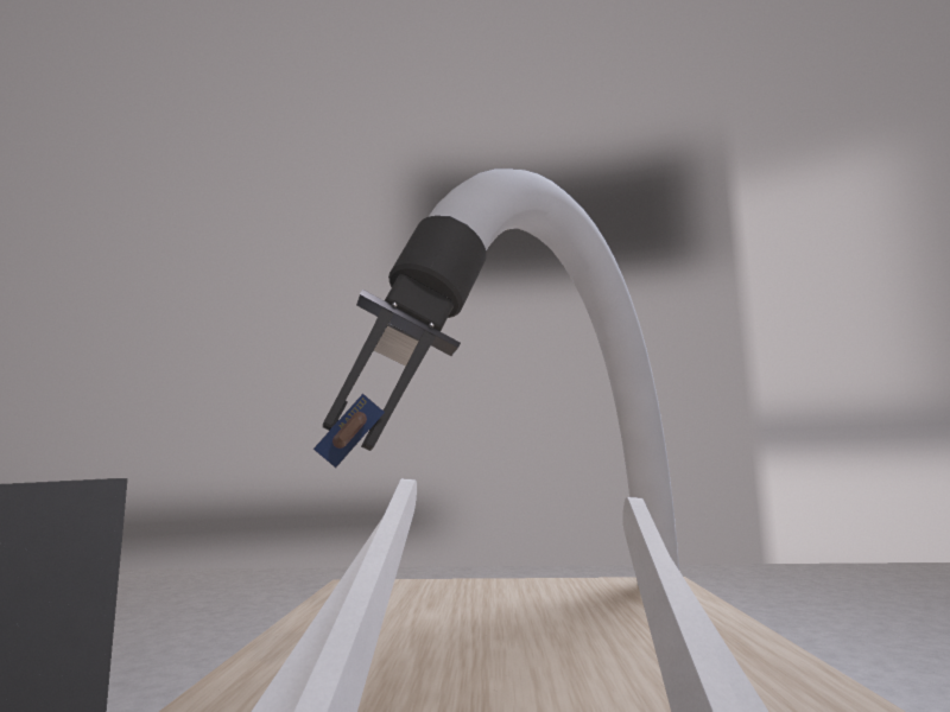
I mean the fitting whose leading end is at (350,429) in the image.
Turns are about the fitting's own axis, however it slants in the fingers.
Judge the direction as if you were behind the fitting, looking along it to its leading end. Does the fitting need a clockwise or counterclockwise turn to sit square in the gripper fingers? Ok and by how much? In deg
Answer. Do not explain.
clockwise, 13 deg
